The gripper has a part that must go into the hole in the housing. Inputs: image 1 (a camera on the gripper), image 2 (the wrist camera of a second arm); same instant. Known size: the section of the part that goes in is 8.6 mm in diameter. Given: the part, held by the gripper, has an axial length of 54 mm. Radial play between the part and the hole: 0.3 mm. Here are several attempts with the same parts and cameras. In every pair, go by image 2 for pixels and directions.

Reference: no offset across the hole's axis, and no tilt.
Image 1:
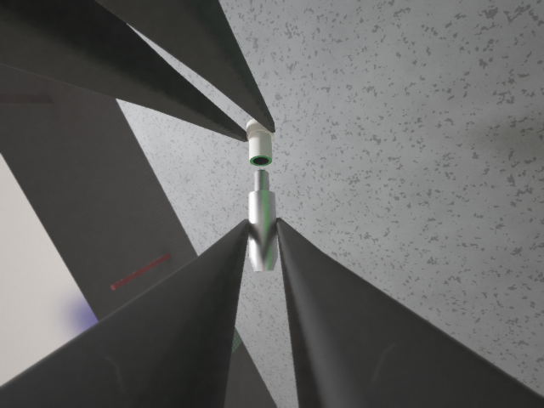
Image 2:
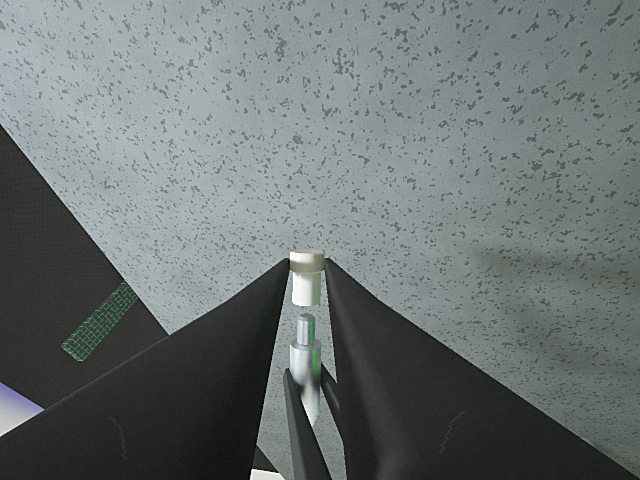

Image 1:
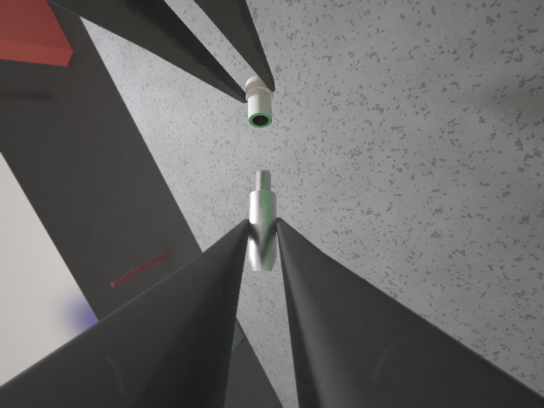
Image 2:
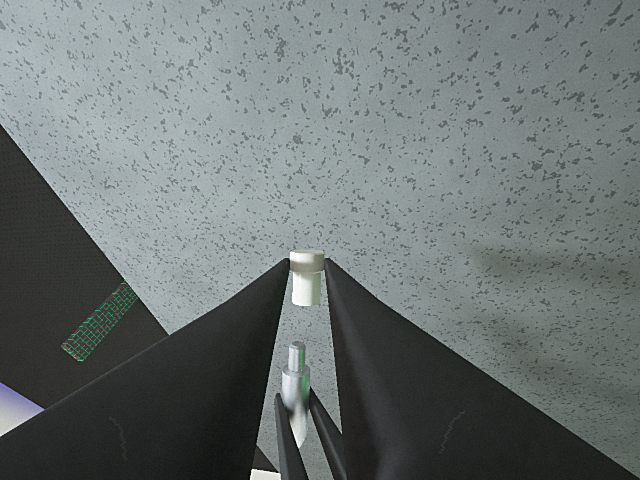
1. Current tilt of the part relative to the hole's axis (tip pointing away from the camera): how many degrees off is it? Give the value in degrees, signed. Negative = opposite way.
1

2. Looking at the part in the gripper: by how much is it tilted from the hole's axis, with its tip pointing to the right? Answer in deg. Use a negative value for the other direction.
2

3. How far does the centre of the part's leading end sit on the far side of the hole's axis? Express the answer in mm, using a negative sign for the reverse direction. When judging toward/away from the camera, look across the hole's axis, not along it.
10.6

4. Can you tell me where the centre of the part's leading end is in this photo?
[297, 343]

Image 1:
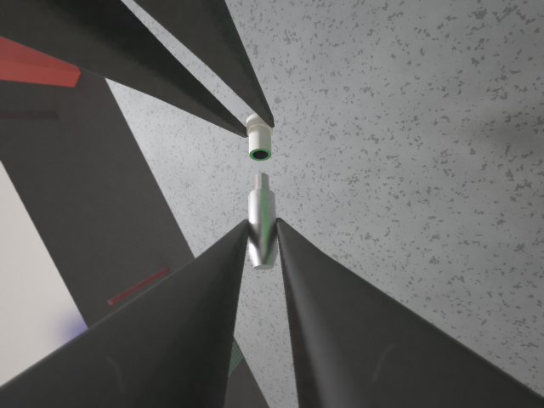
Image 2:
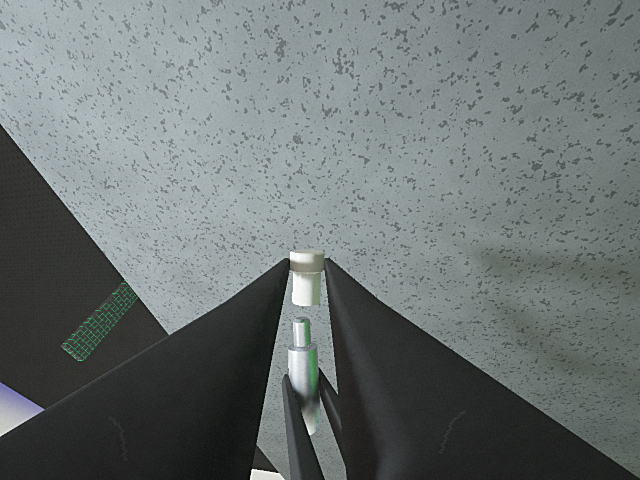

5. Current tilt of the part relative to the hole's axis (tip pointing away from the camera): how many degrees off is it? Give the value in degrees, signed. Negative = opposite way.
7

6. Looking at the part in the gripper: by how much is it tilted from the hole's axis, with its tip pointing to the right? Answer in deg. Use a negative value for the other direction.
-4

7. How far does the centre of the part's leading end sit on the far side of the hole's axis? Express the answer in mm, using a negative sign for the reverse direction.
5.6

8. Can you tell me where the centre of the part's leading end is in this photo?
[301, 318]
